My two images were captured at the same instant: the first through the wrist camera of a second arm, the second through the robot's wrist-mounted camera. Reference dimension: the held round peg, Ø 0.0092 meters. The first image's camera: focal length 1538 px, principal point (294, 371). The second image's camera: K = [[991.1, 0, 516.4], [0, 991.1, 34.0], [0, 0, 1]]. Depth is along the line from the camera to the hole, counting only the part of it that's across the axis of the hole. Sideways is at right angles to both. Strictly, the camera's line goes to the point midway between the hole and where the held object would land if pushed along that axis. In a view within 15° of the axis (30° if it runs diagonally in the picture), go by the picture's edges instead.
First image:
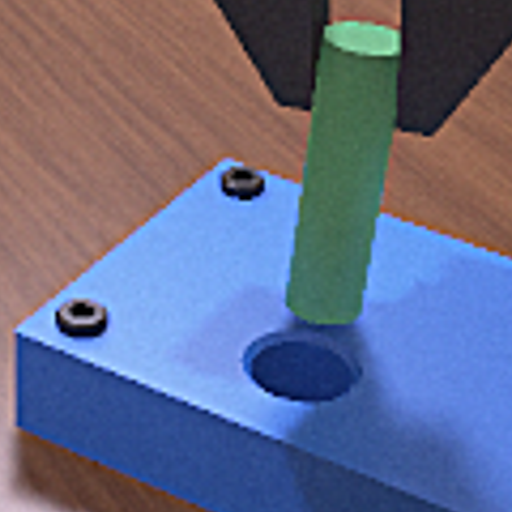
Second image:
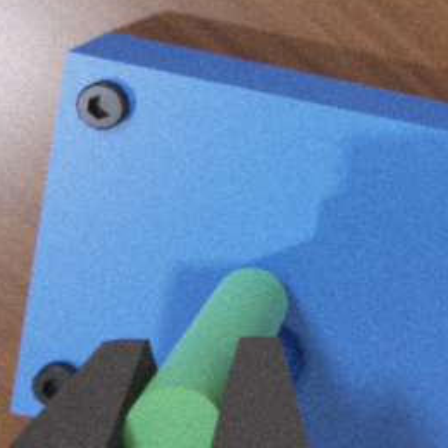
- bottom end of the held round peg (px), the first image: (323, 304)
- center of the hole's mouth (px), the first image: (302, 365)
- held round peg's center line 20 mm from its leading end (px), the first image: (348, 149)
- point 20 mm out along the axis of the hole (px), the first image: (322, 214)
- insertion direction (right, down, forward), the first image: [-0.10, 0.79, 0.60]
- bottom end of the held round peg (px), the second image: (250, 303)
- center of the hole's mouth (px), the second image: (258, 363)
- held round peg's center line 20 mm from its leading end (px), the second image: (209, 373)
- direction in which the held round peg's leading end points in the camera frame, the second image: [-0.05, -0.10, 0.99]
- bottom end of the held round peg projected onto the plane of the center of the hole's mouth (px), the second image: (254, 295)
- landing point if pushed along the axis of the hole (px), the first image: (321, 320)
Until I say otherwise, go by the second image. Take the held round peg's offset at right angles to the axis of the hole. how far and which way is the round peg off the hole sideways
4 mm left
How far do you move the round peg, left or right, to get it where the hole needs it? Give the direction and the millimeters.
4 mm right
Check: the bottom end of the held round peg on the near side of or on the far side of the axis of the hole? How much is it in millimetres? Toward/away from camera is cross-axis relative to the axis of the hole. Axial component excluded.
9 mm to the near side
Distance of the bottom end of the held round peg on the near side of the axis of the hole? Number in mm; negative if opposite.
9
